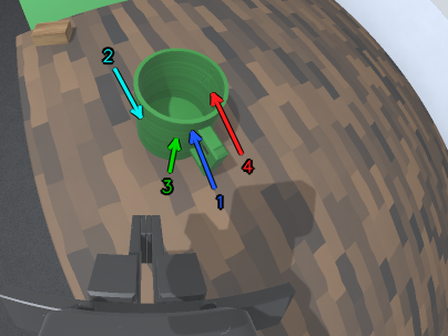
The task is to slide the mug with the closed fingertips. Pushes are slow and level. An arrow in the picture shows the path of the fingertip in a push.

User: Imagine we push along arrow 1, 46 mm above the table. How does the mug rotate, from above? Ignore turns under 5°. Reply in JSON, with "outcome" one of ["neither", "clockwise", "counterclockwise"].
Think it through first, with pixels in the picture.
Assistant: The push goes from [214, 187] to [192, 132].
In the picture, it goes mostly up.
The center of mass is at [179, 115]. Projected to the push's height, it's at [181, 107].
The push's line passes through the center of mass.
Pushing up, through the center of mass, slides it with almost no turn.
Answer: {"outcome": "neither"}
